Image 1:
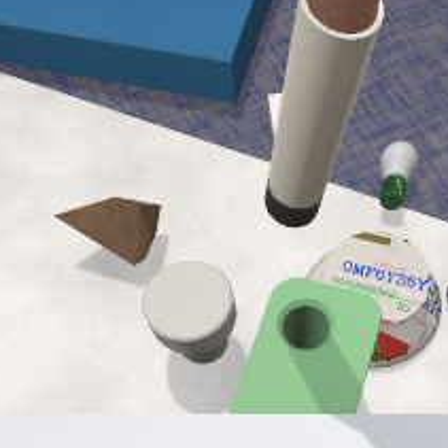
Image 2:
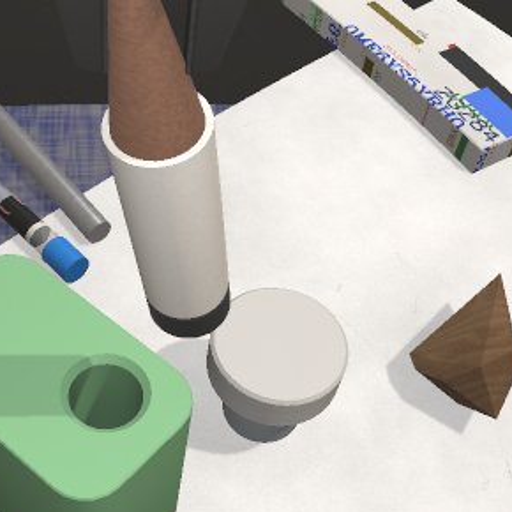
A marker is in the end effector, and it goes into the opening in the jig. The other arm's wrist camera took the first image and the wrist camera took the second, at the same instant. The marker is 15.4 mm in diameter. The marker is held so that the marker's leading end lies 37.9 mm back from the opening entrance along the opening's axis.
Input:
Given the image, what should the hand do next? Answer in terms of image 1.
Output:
Tilt the marker's top 11 degrees left and 5 degrees to the far side, pivoting on its bottom. Shift the marker 4.8 mm right and 15.7 mm to the near side. Then guide it straight in.
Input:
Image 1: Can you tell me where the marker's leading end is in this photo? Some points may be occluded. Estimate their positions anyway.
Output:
(291, 205)
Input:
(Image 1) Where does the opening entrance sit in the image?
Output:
(306, 324)
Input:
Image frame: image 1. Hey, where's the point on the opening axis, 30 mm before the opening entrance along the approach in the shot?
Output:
(307, 270)
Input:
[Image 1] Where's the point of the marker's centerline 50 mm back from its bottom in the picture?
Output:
(337, 20)
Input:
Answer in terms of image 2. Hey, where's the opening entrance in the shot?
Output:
(105, 392)
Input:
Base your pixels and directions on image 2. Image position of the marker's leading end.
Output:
(189, 304)
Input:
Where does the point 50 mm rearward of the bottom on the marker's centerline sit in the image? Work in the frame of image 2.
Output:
(159, 136)
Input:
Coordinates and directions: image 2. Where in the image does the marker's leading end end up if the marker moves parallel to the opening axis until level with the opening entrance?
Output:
(177, 403)
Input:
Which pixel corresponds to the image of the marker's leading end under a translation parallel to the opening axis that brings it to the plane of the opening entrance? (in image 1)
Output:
(292, 285)
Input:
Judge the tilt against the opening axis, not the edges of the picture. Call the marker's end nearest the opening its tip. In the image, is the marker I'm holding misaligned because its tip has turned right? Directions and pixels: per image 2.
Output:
Yes
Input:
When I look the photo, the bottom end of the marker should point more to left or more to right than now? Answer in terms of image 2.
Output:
left
